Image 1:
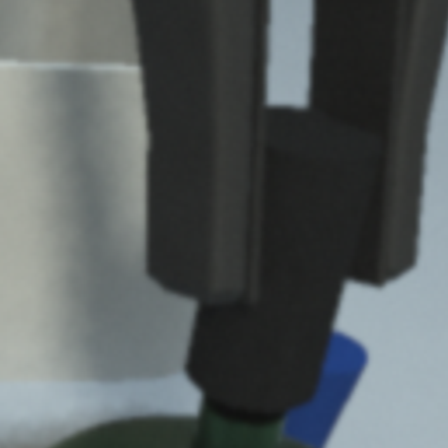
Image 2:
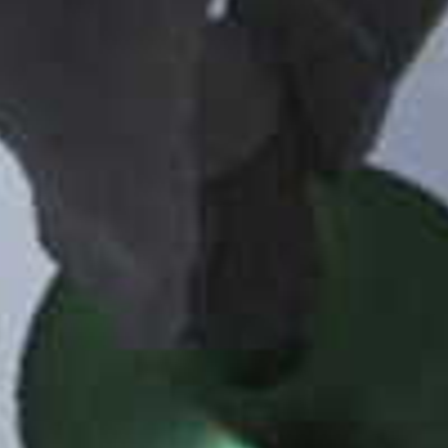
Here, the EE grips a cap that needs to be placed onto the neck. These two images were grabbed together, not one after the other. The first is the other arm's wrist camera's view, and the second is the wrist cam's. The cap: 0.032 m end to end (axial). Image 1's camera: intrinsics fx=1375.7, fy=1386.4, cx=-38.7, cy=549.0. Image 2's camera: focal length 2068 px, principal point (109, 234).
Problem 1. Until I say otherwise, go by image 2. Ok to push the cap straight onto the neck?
Yes. It's lined up and straight, so push it straight on.
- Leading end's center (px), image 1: (250, 378)
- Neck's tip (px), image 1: (244, 402)
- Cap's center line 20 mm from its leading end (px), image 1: (284, 230)
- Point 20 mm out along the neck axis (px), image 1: (278, 257)
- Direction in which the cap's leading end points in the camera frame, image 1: [-0.08, 0.80, 0.59]
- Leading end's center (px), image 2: (238, 275)
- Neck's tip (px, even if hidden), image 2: (243, 291)
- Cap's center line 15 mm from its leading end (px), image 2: (214, 198)
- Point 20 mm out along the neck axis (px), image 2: (211, 189)
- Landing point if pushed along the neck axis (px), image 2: (243, 291)
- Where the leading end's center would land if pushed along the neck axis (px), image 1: (244, 402)
